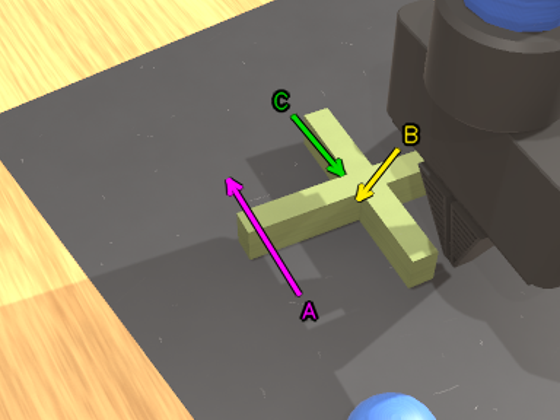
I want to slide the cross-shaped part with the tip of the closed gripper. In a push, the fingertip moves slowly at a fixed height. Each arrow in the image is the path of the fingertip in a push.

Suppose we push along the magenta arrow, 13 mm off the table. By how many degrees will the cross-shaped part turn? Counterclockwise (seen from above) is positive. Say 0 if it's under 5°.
-36
